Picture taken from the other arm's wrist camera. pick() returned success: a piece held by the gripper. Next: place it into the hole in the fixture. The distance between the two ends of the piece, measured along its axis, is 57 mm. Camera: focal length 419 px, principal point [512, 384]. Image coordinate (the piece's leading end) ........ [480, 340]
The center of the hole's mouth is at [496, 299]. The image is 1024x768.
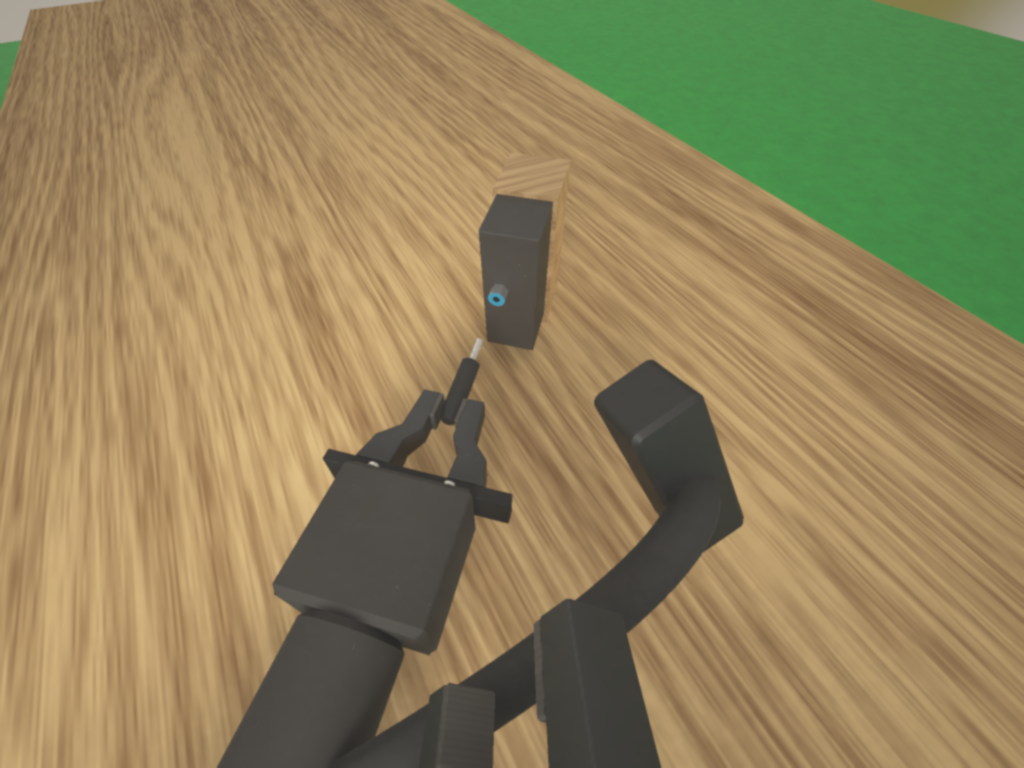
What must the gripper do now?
It's lined up and straight, so push it straight in.
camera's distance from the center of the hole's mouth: 27.0 cm
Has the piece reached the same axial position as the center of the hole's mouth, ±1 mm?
no
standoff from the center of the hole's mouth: 35 mm
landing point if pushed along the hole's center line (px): [496, 299]
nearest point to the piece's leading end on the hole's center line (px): [480, 339]
